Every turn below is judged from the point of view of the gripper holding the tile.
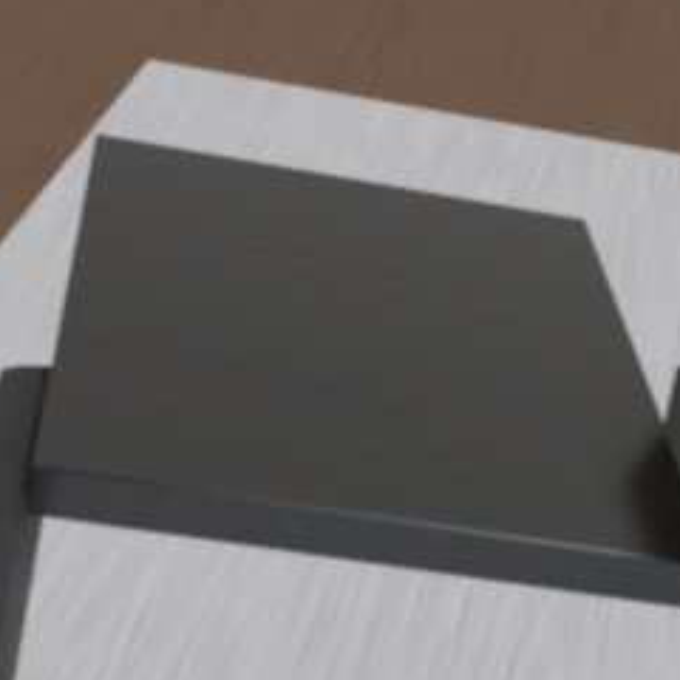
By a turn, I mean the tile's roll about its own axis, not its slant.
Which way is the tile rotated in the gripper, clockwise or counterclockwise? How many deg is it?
11° clockwise
